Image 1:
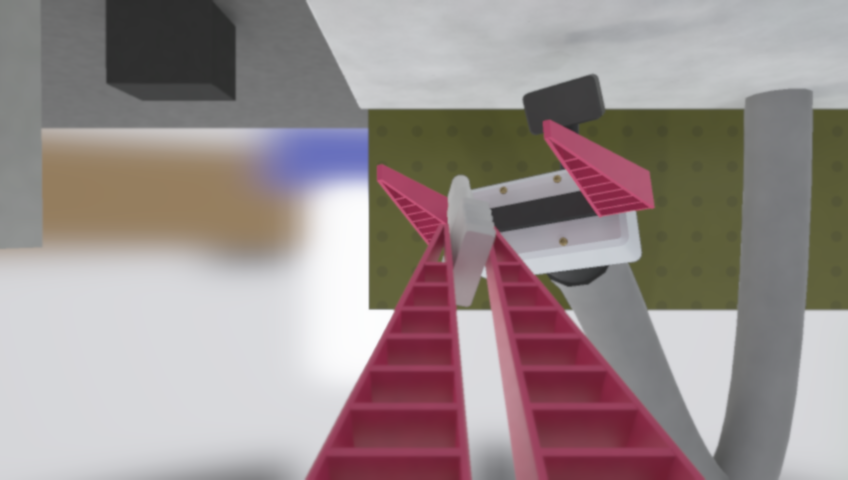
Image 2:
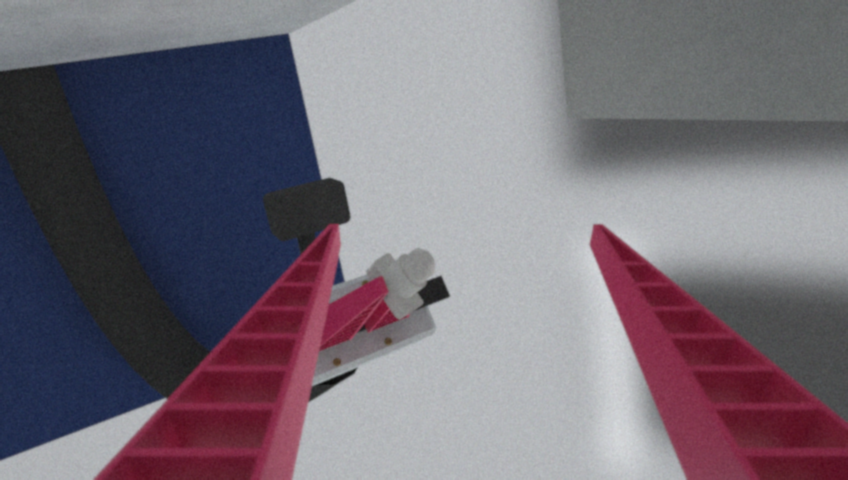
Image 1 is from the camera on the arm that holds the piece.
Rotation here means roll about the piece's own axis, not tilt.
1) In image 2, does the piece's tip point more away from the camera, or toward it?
toward

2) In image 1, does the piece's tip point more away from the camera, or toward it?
away

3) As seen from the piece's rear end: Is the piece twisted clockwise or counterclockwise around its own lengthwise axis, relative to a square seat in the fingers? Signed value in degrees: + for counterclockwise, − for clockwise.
-13

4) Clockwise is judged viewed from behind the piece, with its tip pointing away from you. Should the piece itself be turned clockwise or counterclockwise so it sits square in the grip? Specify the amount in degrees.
13 deg counterclockwise

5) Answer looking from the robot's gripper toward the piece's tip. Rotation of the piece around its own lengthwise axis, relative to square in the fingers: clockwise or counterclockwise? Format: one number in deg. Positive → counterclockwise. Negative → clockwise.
-13
